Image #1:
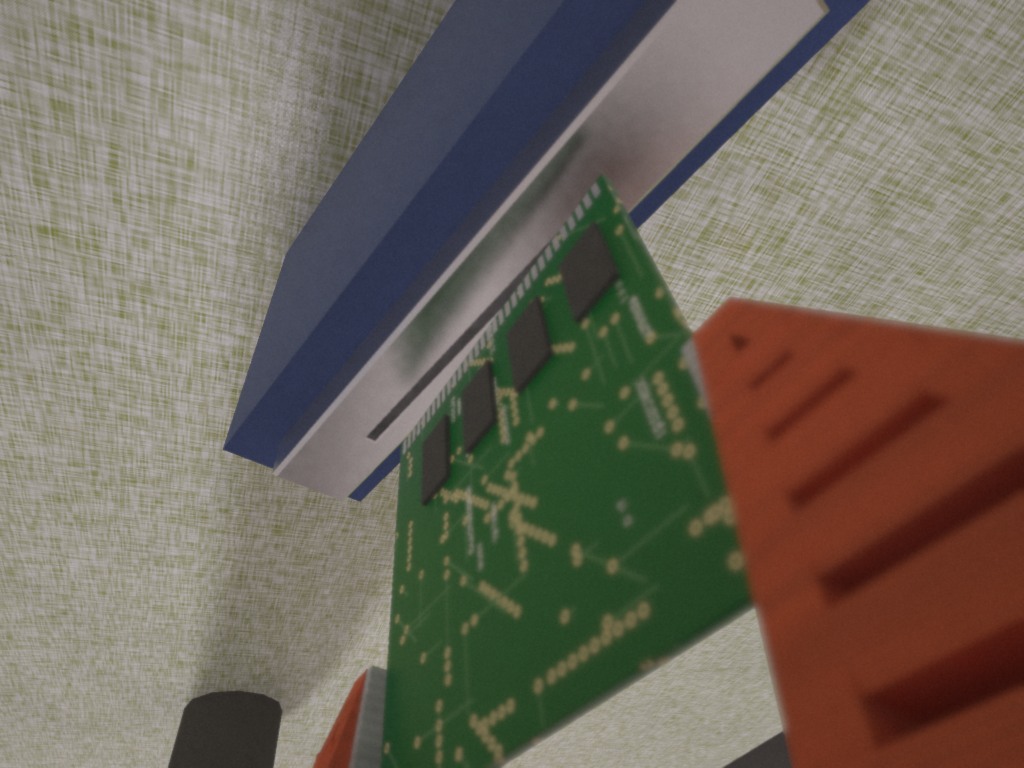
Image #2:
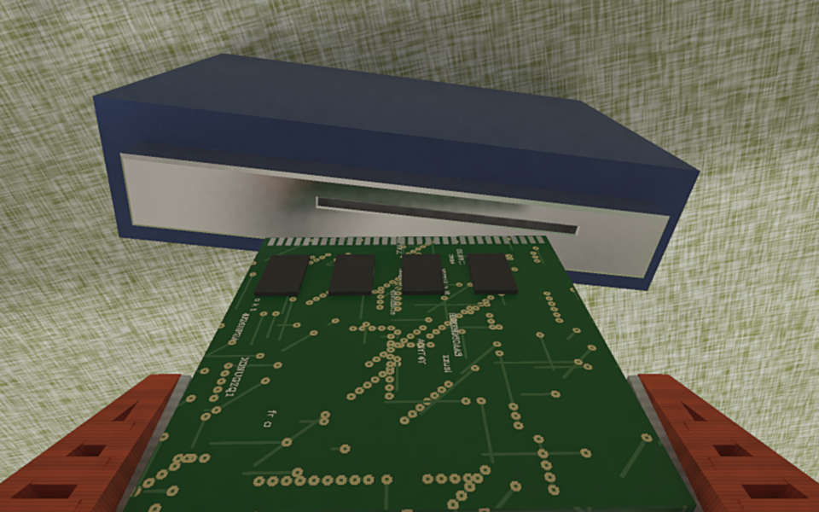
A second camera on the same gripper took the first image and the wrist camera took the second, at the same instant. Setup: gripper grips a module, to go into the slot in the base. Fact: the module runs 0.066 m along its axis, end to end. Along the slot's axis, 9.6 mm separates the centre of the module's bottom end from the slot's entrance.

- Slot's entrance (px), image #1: (460, 345)
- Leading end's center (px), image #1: (488, 332)
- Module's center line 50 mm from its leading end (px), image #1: (516, 586)
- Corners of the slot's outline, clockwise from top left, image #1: (569, 221), (578, 229), (376, 440), (367, 437)
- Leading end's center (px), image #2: (406, 239)
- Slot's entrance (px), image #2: (450, 217)
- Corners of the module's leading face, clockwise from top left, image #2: (270, 237), (540, 235), (539, 241), (271, 243)
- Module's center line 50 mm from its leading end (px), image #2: (409, 404)
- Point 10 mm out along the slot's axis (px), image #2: (454, 234)
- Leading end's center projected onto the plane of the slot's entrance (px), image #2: (405, 221)
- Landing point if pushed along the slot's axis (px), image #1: (484, 301)
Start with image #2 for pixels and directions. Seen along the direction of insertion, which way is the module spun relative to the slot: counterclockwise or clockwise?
It's spun counterclockwise.
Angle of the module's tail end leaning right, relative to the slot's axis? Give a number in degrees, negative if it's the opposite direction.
0
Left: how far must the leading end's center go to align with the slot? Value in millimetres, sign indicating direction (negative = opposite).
-11.3
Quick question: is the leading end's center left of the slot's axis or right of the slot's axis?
Left
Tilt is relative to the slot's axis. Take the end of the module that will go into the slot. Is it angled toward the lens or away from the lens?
Toward the lens
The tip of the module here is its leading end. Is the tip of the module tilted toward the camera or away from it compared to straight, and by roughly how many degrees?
Toward the camera, 2°
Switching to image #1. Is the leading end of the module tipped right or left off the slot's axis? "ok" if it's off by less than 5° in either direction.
ok
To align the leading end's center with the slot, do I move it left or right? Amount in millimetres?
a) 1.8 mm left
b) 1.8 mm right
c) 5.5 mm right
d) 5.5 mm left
d
